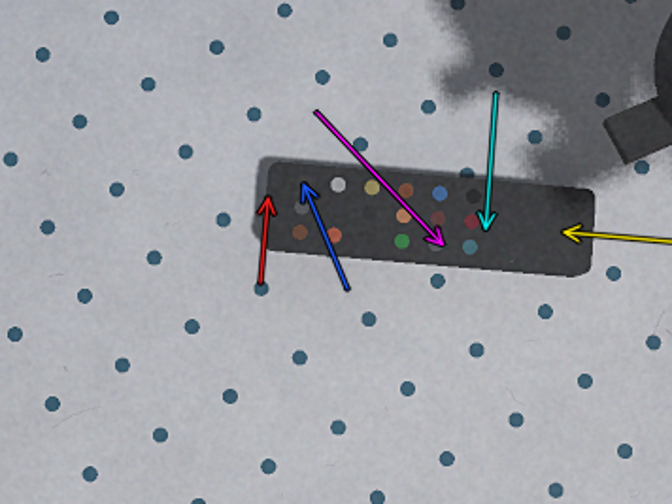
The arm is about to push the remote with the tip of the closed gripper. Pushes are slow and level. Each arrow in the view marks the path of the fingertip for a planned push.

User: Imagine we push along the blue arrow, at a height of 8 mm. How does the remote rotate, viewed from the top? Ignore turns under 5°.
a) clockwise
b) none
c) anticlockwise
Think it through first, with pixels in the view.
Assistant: The push goes from [347, 288] to [304, 185].
In the view, it goes mostly up.
The center of mass is at [427, 220].
The push's line passes left of the center of mass.
Pushing up, left of the center of mass, turns it clockwise.
Answer: a
